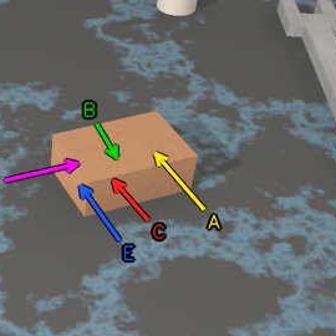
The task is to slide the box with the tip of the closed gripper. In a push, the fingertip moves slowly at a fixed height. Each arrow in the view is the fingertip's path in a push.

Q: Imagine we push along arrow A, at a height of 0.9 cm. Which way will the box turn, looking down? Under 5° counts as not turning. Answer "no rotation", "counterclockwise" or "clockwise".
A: counterclockwise
